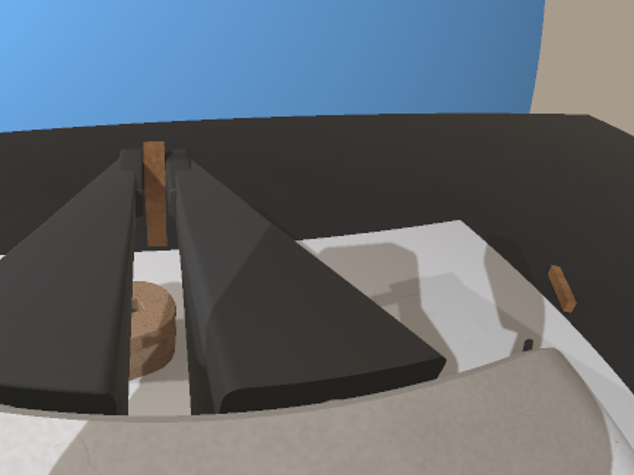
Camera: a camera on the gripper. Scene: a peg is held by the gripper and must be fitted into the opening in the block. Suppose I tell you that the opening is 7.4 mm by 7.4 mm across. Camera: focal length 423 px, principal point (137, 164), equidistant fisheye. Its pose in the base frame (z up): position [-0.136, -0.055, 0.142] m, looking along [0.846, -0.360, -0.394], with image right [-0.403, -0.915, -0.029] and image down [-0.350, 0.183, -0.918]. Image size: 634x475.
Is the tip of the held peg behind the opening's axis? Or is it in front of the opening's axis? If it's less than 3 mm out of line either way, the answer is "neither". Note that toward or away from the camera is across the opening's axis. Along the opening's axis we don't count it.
behind
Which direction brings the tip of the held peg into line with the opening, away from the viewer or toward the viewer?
toward
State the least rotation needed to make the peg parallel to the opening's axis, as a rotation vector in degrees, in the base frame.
[1, 0, 0]
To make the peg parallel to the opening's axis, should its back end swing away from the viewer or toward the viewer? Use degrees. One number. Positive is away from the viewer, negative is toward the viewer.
0.8
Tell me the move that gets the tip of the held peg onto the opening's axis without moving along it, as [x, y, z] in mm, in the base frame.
[-2.4, 12.4, 0.0]
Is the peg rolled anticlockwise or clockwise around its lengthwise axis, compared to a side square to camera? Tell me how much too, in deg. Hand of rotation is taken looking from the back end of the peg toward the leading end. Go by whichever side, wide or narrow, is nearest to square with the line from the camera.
Can't tell exactly from this view: probably between 20.0° clockwise and 10.0° anticlockwise. I'd look again from closer, or from another side.
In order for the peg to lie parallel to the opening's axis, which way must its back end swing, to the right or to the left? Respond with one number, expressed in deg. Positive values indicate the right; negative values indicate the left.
1.3
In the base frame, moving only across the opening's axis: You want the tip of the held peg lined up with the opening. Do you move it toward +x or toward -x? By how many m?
0.0024 m -x
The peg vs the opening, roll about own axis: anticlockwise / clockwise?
clockwise
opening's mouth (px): (132, 305)
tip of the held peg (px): (157, 240)
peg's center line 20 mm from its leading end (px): (155, 195)
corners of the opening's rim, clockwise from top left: (120, 302), (136, 297), (144, 308), (127, 314)
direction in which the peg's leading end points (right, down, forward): [0.05, 0.91, 0.41]
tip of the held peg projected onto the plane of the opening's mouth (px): (157, 293)
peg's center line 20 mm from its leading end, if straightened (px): (156, 194)
